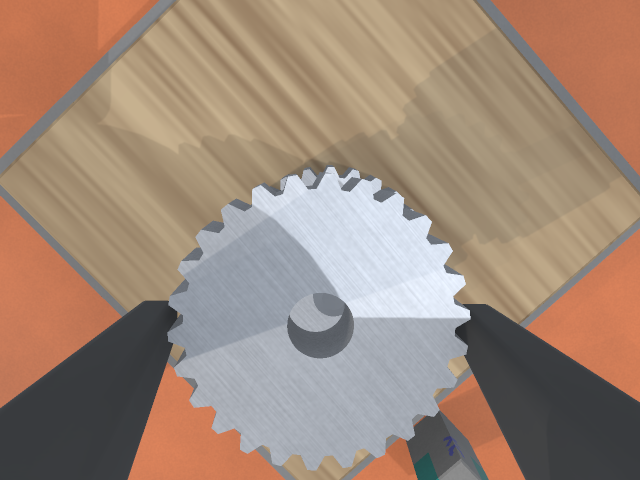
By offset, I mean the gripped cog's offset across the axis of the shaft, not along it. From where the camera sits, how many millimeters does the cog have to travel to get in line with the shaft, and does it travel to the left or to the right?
3 mm, to the right
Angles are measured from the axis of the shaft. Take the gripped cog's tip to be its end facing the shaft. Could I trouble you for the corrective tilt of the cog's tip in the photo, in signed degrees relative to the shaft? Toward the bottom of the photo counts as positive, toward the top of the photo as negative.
-2°
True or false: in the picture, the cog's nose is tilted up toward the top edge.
False
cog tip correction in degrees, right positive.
2
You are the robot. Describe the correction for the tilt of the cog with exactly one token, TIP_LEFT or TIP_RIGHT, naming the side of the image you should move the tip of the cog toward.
TIP_RIGHT
